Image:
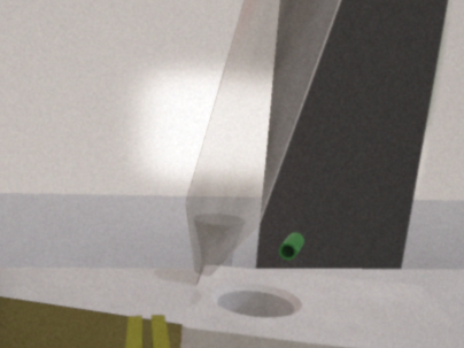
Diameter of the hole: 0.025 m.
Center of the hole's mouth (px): (256, 299)
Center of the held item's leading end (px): (202, 271)
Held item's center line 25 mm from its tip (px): (226, 198)
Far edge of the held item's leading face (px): (203, 267)
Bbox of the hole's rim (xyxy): [217, 285, 295, 314]
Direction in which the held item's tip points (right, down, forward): [-0.24, 0.89, 0.40]
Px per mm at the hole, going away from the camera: 1.1
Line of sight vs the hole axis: 68.6°

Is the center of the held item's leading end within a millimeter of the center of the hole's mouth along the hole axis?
No
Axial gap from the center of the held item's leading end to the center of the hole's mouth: 9.8 mm
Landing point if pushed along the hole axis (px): (201, 300)

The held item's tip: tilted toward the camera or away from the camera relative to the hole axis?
Away

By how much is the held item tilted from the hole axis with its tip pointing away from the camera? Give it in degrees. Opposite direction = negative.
+6.4

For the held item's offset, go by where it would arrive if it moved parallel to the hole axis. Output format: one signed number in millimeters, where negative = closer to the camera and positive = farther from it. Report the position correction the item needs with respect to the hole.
5.6

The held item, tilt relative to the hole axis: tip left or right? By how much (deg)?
Left, 13.5°
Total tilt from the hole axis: 14.9°
